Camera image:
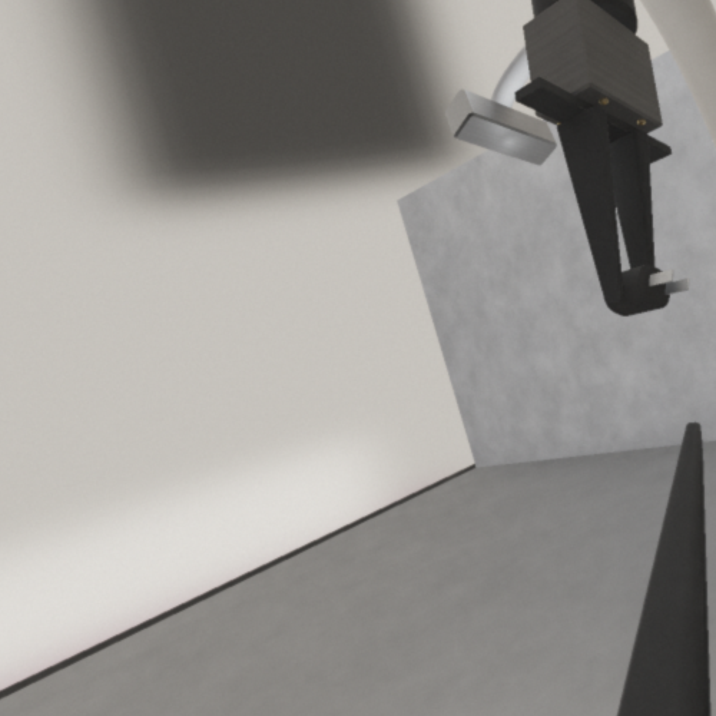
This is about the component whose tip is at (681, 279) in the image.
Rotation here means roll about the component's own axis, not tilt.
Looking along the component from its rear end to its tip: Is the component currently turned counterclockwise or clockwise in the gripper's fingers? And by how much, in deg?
counterclockwise, 16°
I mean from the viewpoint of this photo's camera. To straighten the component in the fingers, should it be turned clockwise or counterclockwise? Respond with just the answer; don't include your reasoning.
counterclockwise
